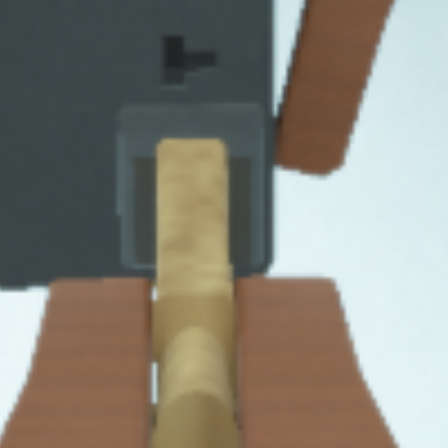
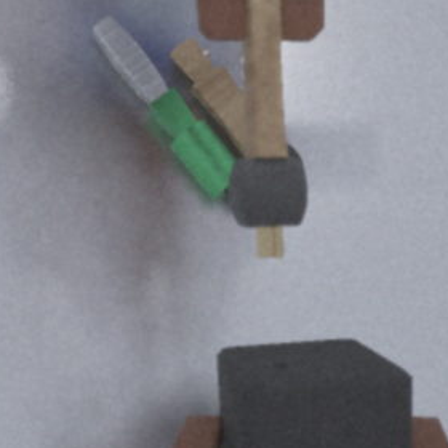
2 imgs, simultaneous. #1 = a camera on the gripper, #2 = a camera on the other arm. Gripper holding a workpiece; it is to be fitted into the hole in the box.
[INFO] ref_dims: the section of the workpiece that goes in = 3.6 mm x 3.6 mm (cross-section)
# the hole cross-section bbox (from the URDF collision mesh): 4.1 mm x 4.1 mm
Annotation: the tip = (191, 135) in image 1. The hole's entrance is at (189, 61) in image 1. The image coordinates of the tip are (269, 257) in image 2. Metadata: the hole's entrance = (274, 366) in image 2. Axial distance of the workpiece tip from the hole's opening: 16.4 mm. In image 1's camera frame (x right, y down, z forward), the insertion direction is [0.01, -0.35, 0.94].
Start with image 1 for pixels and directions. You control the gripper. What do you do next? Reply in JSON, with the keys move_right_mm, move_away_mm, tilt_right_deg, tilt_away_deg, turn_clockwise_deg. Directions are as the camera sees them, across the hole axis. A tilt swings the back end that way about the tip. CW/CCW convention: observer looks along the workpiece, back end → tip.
{"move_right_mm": 0.0, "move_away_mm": 0.0, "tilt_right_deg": 0, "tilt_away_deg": 0, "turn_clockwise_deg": 0}

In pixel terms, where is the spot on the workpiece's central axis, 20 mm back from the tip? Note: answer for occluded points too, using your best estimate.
(192, 245)

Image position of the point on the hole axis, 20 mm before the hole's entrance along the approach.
(191, 153)

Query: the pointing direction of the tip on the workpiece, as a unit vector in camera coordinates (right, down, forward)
[0.01, -0.35, 0.94]

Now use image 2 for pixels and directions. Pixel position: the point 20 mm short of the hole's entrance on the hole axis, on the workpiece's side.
(268, 233)

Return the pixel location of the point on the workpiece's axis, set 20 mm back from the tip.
(264, 117)

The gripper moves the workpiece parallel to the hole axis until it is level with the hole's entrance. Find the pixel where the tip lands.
(274, 366)

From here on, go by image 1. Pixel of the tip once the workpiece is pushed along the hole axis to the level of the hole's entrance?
(189, 61)

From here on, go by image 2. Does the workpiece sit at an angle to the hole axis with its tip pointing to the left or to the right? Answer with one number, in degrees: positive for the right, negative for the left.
0.0
